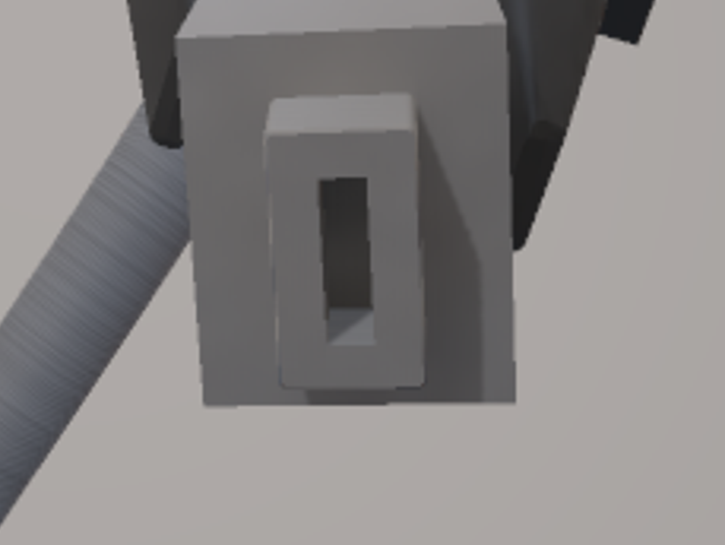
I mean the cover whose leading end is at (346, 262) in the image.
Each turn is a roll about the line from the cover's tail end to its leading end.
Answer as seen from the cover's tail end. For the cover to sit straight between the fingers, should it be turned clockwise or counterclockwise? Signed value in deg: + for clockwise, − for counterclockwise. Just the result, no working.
-20
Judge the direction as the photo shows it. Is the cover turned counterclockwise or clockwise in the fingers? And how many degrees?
20 deg counterclockwise
